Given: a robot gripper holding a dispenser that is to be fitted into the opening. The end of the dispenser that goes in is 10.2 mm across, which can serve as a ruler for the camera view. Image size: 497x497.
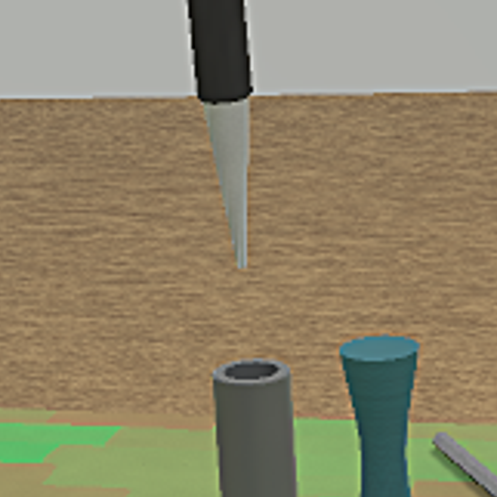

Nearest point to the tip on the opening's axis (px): [244, 263]
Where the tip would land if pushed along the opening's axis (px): [248, 374]
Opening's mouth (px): [251, 370]
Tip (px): [241, 266]

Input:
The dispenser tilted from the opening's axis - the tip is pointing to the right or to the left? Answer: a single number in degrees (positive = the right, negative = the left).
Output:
+2.0
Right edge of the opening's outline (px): [278, 369]

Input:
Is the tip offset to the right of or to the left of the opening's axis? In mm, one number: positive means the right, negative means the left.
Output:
-0.6
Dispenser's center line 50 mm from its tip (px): [220, 47]
